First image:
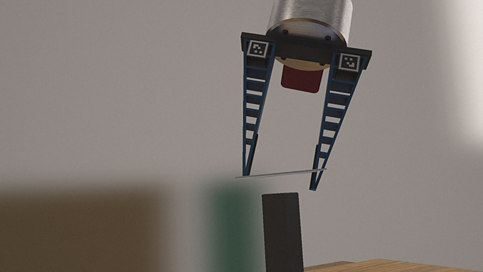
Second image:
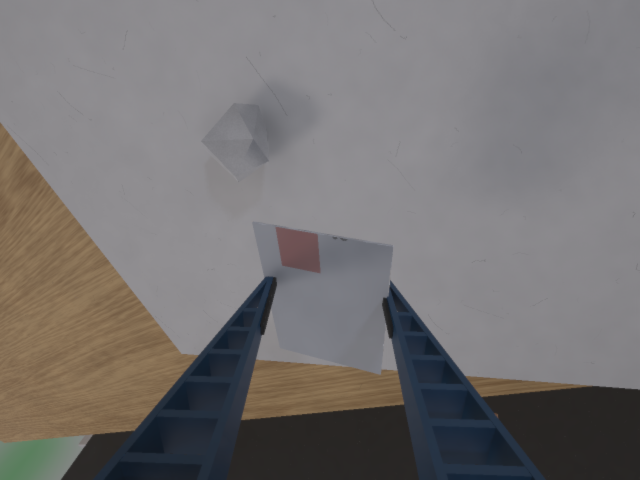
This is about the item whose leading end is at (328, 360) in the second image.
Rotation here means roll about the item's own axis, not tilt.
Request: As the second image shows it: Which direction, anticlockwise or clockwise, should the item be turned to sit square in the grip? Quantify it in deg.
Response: 16° anticlockwise

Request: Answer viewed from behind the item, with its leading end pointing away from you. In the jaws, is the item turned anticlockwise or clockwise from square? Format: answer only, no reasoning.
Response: clockwise

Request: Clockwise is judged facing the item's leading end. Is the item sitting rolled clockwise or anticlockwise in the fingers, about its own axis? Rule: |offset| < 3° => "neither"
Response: anticlockwise
